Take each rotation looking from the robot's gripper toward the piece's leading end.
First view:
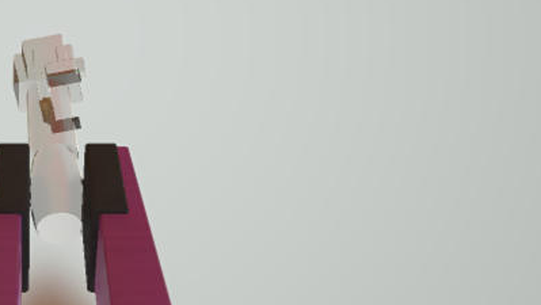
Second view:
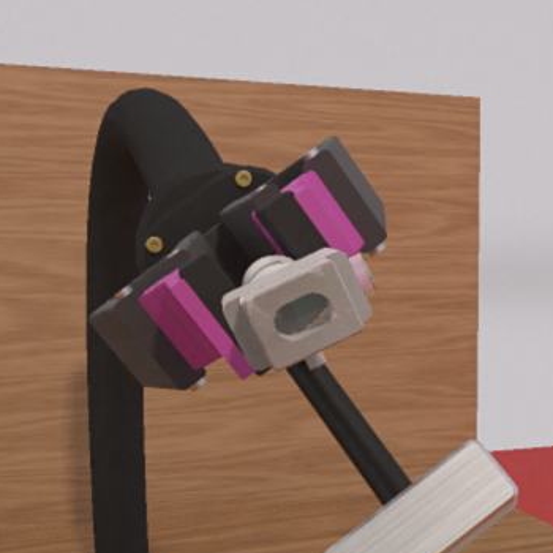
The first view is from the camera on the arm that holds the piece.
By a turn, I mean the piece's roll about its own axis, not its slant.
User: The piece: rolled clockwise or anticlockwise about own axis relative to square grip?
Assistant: Anticlockwise
